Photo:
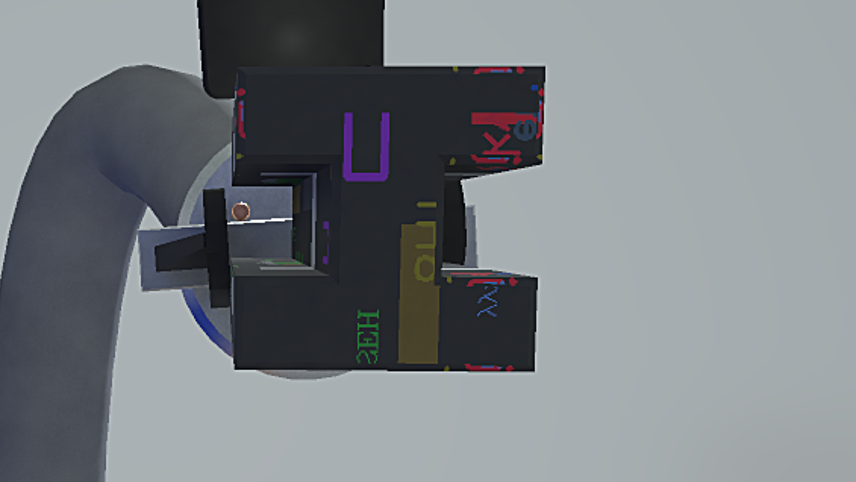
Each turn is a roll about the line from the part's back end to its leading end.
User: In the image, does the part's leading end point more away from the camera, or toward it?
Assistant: toward
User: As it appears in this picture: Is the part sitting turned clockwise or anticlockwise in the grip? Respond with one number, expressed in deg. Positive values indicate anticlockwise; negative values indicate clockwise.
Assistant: -4.4
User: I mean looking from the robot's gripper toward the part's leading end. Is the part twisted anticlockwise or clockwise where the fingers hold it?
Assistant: anticlockwise
